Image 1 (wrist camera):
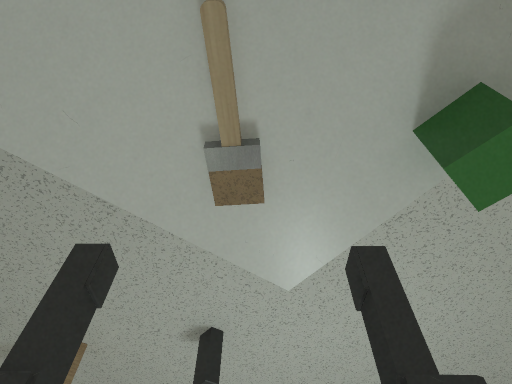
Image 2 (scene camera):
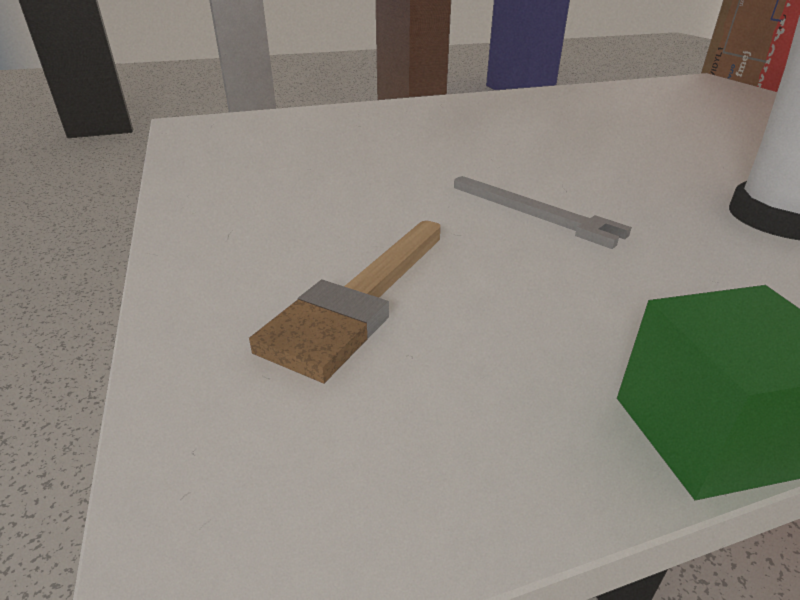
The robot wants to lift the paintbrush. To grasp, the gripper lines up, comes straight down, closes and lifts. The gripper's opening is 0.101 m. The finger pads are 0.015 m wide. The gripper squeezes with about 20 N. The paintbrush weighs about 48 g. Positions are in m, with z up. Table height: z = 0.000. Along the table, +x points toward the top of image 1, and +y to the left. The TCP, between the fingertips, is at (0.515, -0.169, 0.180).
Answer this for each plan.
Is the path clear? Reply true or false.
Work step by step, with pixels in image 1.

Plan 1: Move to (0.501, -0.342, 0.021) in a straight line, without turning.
Path of the gripper's tip: (231, 256) to (446, 123)
Height above the table: 0.180 m to 0.021 m
After 0.171 m, a finger hits the cube at (482, 145).
Answer: false
